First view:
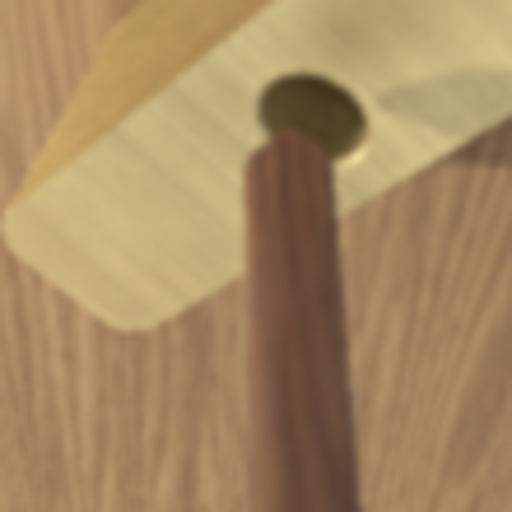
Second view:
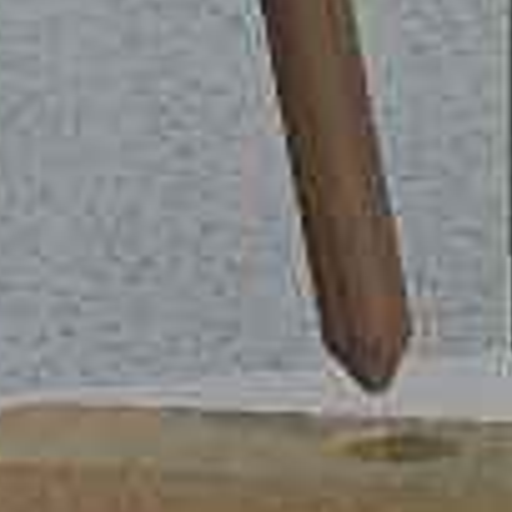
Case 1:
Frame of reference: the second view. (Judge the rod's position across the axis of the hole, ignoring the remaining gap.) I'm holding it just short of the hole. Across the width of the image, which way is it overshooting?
To the left.
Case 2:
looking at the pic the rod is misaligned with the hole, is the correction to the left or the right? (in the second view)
to the right
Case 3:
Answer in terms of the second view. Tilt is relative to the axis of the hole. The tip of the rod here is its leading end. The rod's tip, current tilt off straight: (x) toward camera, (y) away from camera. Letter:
x
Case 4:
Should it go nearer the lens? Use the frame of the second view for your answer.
No
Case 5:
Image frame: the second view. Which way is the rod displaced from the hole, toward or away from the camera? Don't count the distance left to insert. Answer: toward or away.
toward
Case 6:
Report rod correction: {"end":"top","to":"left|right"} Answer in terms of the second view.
{"end":"top","to":"right"}
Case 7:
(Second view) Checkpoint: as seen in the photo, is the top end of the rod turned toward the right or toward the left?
left
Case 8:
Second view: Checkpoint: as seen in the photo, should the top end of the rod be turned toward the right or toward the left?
right
